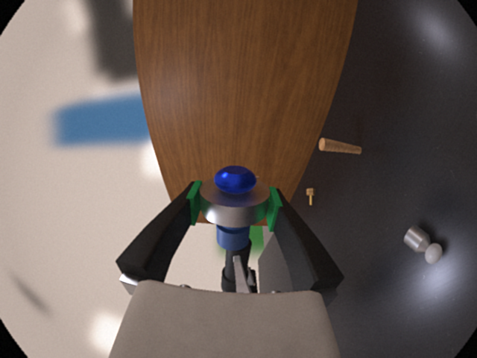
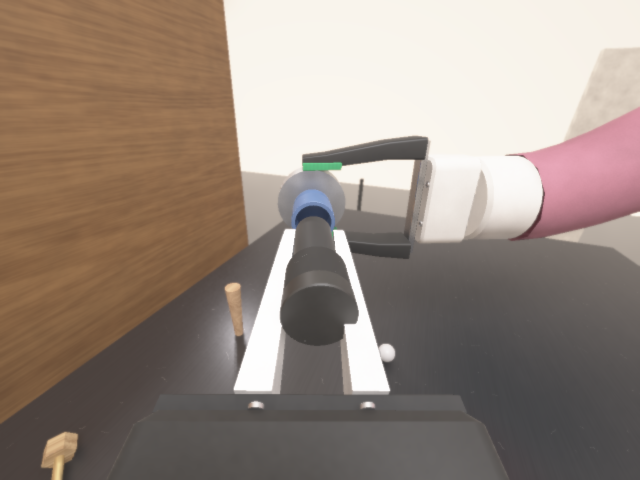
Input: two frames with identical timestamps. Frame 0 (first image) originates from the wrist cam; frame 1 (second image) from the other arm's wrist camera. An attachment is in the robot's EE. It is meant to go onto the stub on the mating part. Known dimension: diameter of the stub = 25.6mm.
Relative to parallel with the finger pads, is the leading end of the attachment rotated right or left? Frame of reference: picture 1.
Right

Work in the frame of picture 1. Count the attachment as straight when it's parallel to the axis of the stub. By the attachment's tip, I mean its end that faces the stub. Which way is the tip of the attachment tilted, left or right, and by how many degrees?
Right, 2 degrees

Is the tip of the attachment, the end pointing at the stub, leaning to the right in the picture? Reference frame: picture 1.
Yes

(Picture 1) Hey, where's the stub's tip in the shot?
(239, 242)

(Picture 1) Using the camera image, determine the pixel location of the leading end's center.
(232, 239)

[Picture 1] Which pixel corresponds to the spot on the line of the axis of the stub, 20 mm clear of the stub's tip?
(241, 227)

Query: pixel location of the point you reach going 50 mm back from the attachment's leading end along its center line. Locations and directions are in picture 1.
(234, 195)

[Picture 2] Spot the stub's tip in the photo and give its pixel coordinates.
(313, 233)

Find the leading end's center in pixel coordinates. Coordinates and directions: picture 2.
(313, 222)

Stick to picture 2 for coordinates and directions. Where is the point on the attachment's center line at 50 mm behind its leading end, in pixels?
(311, 200)

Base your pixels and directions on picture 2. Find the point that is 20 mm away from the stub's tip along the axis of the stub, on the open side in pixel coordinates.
(312, 223)

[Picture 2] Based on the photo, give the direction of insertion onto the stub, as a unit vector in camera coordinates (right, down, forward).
[0.05, 0.42, -0.91]

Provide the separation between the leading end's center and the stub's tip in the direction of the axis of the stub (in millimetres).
3.3 mm

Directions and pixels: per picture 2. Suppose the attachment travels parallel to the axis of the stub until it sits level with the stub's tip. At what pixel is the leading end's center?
(313, 224)

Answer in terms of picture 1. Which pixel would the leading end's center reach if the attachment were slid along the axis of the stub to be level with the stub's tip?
(232, 241)
